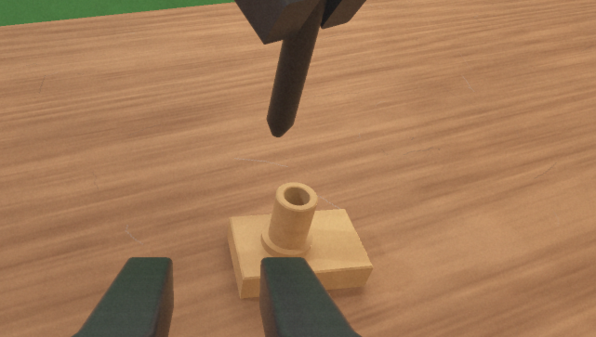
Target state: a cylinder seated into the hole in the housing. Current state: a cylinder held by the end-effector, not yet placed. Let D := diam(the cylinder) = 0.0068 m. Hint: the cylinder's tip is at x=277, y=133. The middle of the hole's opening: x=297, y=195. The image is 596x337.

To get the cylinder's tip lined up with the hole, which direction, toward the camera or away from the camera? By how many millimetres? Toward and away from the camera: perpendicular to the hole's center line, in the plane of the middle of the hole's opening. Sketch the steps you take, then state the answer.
Leading end at x=277, y=133, hole at x=297, y=195
Gap along the axis ≈ 21.2 mm
Pushed straight in, it lands at x=266, y=194
Its miss has a component of 5.2 px toward the camera
Scale that way ≈ 2.37 px/mm
Offset = 5.2 / 2.37 = 2.2 mm
Final answer: Away, 2.2 mm
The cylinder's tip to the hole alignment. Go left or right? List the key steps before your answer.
Leading end at x=277, y=133, hole at x=297, y=195
Gap along the axis ≈ 21.2 mm
Pushed straight in, it lands at x=266, y=194
Its miss has a component of 30.6 px left
Scale that way ≈ 3.52 px/mm
Offset = 30.6 / 3.52 = 8.7 mm
Final answer: Right
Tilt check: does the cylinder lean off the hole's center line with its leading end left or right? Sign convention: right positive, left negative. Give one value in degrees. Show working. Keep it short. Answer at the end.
Leading end at x=277, y=133
20 mm back along its center line: x=294, y=60
If it were straight, that would be at x=290, y=58
The difference has a component of 4.3 px right
At about 4.63 px/mm, that's 4.3 / 4.63 = 0.9 mm
Its rear end leans asin(0.9 / 20) = 3° that way, so its leading end points left
Final answer: -3
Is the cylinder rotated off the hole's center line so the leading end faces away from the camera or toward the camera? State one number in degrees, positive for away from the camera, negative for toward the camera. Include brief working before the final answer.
Leading end at x=277, y=133
20 mm back along its center line: x=294, y=60
If it were straight, that would be at x=290, y=58
The difference has a component of 1.9 px toward the camera
At about 2.16 px/mm, that's 1.9 / 2.16 = 0.9 mm
Its rear end leans asin(0.9 / 20) = 3° that way, so its leading end points away from the camera
Final answer: 3
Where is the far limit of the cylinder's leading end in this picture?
x=278, y=130
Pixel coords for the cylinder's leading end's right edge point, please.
x=282, y=134
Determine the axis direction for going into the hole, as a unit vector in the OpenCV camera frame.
[-0.05, 0.69, 0.72]
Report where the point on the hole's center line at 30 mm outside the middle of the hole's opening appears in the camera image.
x=320, y=104
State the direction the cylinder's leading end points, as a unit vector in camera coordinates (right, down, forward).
[-0.08, 0.65, 0.75]
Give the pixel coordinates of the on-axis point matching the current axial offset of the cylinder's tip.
x=312, y=135
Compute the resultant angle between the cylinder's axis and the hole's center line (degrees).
4 deg
